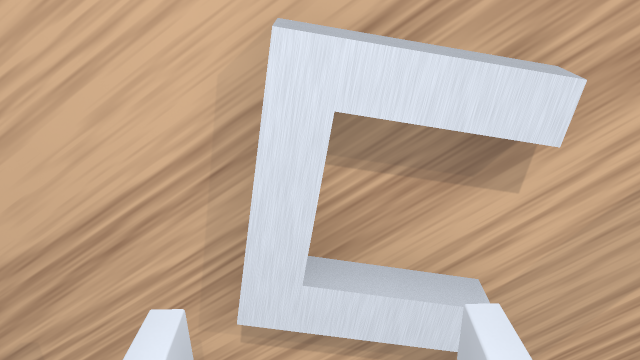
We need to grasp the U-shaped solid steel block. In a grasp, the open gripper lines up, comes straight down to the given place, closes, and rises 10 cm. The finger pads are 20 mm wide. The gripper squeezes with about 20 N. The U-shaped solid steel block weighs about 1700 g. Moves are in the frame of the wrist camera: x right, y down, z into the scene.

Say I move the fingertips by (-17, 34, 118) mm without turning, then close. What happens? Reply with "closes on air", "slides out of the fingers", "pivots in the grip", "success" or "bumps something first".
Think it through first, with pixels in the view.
Open fingertips: (219, 329) and (361, 326)
Their height above the table: 11 mm
Way in: a finger hits the U-shaped solid steel block at (381, 330).
Answer: bumps something first
